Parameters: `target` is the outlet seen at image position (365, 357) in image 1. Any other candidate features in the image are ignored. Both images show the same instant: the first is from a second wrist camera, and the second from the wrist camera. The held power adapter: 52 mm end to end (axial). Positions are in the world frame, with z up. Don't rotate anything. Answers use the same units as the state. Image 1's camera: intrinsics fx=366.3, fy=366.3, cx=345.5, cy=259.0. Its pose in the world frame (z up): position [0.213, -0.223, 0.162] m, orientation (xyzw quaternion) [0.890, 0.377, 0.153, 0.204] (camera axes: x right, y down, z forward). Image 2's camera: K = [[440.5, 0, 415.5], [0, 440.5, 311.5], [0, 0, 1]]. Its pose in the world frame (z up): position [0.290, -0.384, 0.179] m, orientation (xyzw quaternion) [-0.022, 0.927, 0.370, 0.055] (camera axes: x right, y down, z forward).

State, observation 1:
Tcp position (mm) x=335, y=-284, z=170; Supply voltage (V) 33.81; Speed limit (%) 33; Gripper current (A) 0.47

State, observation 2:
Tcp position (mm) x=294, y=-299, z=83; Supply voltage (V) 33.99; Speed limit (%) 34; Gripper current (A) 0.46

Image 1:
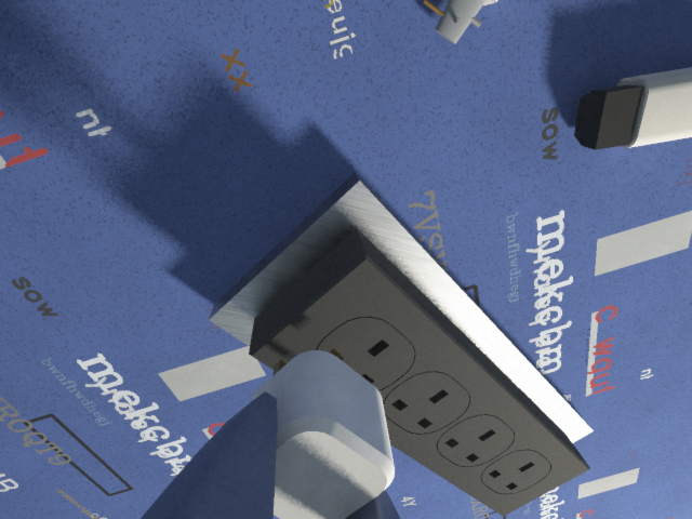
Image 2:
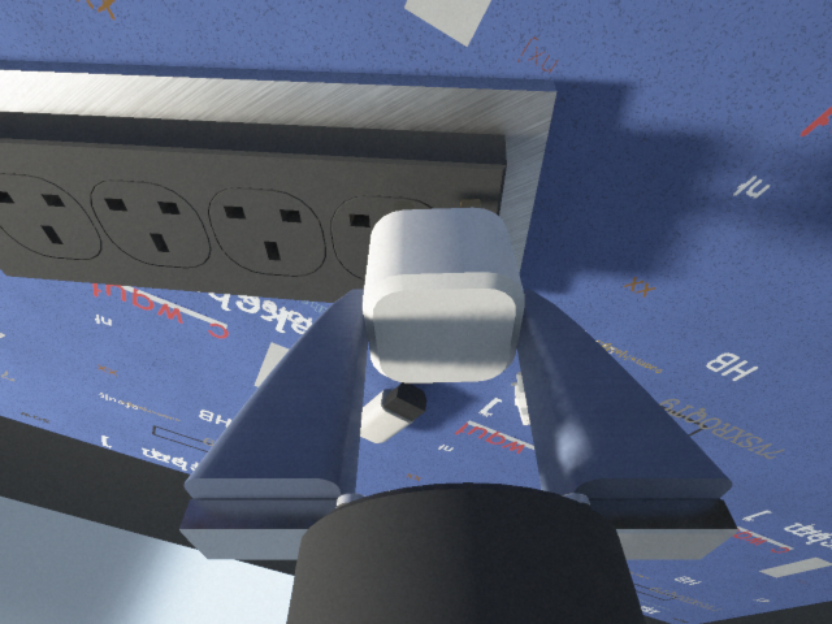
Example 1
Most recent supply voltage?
33.99 V
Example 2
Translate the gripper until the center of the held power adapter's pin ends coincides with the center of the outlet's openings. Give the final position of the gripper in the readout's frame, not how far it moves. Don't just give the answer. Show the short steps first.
Now at x=294, y=-299, z=83
Move by x=18, y=13, z=-8
x: 294 + 18 = 312
y: -299 + 13 = -286
z: 83 - 8 = 75
Answer: x=312, y=-286, z=75
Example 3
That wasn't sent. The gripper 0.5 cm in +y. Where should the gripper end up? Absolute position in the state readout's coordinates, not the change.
x=294, y=-294, z=83
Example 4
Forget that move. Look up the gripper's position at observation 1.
x=335, y=-284, z=170
